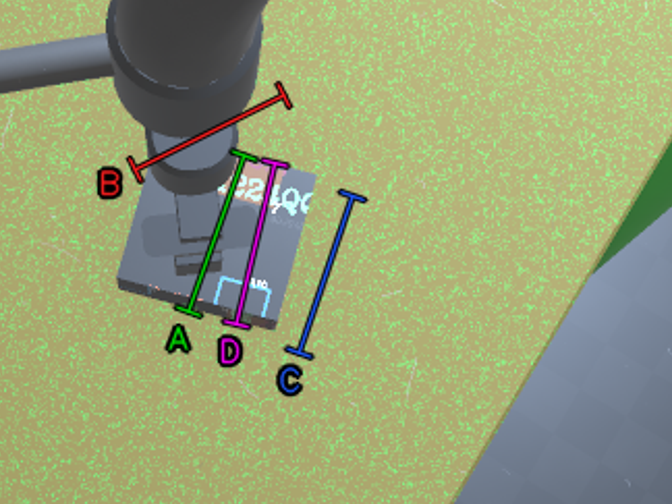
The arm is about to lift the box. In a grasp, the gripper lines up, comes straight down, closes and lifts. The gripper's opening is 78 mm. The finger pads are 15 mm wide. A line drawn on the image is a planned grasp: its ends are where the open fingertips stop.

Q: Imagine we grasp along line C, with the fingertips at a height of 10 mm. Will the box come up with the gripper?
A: No.
